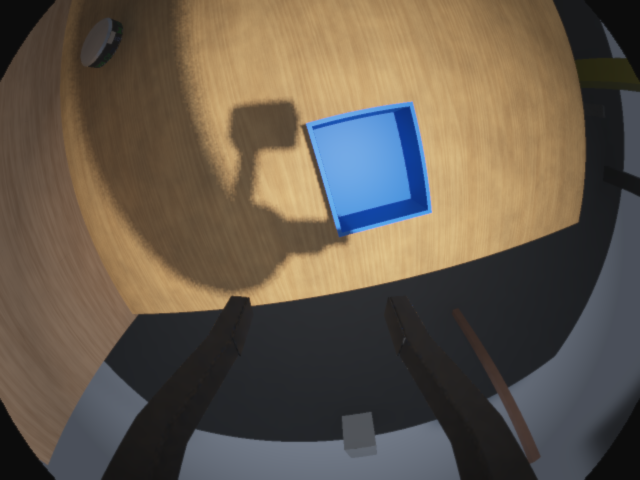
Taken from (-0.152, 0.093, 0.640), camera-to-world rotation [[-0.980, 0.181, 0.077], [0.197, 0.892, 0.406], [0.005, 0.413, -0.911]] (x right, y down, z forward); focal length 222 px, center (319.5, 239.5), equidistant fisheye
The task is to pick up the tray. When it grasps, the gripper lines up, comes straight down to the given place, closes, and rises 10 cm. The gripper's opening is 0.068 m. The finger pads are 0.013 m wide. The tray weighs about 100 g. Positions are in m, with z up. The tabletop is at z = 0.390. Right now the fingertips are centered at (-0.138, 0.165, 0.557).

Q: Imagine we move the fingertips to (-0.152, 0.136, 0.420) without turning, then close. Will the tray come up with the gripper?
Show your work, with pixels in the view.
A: Open fingertips: (293, 188) and (360, 188)
Their height above the table: 0.030 m
Way in: clear.
The fingers overlap it by 0.021 m from their tips.
Width at the pads: 0.006 m
Once gripped, the pads press on it head-on.
Weight: about 100 g
Center of mass: (369, 165), 0.049 m horizontally from the middle of where it's gripped
The pads can hold that.
Answer: Yes
